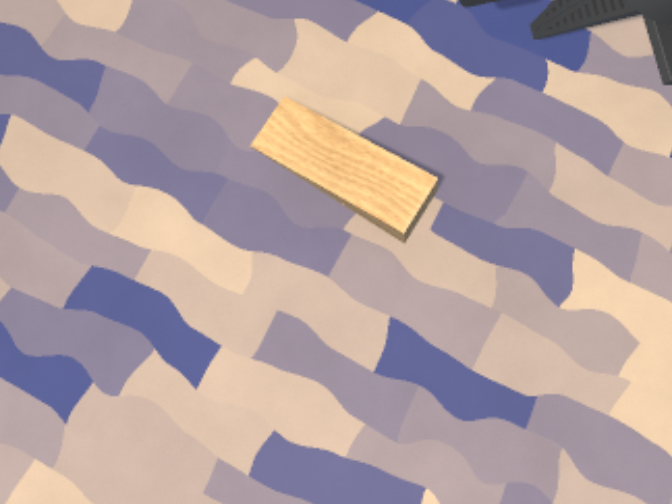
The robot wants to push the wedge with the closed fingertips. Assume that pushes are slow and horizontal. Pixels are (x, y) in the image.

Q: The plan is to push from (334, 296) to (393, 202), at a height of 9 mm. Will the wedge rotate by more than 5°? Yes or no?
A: Yes

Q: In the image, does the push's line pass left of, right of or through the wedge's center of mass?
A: Right of it

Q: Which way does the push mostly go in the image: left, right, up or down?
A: up
